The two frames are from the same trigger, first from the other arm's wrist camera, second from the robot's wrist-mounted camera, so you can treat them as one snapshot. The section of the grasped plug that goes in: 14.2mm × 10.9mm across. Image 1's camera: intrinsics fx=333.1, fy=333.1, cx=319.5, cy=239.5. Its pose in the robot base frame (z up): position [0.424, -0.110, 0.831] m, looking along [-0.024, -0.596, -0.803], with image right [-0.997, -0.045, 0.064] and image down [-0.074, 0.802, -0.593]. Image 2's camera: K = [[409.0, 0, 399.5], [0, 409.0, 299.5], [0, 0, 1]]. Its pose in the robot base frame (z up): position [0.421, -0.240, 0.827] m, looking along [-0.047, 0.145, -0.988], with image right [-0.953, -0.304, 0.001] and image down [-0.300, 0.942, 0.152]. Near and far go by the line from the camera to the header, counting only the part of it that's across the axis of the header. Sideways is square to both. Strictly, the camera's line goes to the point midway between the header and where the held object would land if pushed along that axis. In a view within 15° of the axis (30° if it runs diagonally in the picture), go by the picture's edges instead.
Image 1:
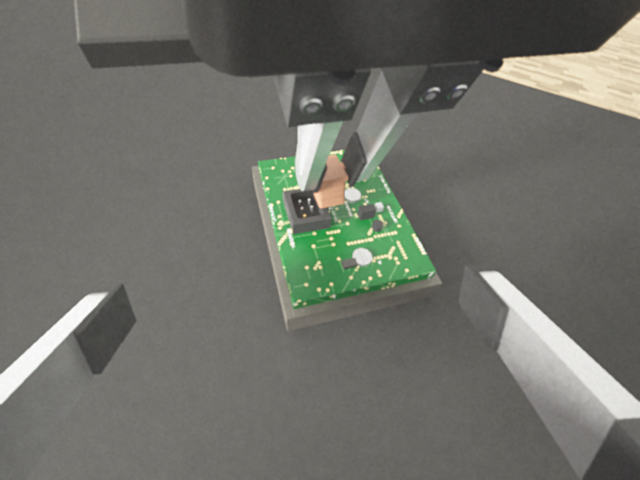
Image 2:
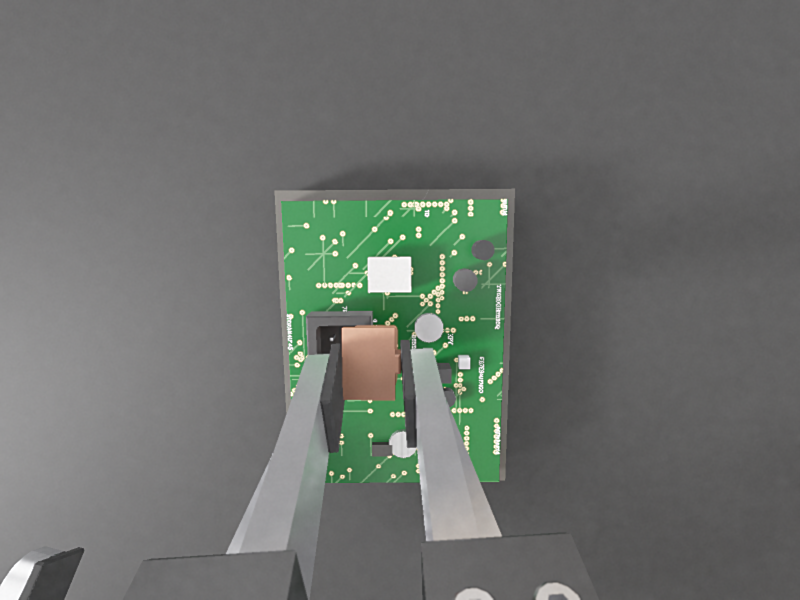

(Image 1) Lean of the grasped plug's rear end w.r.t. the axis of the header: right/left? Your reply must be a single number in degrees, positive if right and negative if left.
-5
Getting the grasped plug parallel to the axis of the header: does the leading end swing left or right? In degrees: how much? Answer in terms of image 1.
5 degrees left
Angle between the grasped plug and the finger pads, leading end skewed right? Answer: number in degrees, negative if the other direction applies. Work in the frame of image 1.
4
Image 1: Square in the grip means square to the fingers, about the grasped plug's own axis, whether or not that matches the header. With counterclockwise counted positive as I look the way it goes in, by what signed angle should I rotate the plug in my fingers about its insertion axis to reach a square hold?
3°
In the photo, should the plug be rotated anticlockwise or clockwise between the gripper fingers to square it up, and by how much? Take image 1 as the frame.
It should be rotated 3° anticlockwise between the fingers.
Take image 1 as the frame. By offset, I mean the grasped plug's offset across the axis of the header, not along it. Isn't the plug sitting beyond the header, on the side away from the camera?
Yes
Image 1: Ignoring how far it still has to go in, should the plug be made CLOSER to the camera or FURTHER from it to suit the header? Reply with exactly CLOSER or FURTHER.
CLOSER
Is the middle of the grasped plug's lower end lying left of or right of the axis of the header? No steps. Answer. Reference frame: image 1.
right
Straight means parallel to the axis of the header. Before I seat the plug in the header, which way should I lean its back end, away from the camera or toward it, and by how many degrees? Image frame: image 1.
Toward the camera, by 6 degrees.
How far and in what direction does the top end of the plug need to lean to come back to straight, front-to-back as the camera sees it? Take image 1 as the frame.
6° toward the camera
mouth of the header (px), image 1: (306,203)
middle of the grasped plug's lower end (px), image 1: (327,195)
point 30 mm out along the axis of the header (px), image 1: (309,146)
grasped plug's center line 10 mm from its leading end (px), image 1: (327,176)
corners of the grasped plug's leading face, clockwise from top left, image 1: (311,188), (335,183), (345,203), (320,208)
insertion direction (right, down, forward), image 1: [-0.06, 0.59, 0.80]
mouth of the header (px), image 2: (339,353)
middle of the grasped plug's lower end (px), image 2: (375,353)
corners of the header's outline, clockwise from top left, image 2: (315,325), (361,325), (362,381), (317,381)
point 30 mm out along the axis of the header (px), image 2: (315,399)
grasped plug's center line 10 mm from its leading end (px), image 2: (371,360)
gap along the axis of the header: 2.1 mm
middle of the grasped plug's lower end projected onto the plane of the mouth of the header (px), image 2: (376,351)
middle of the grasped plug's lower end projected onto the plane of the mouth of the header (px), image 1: (327,199)
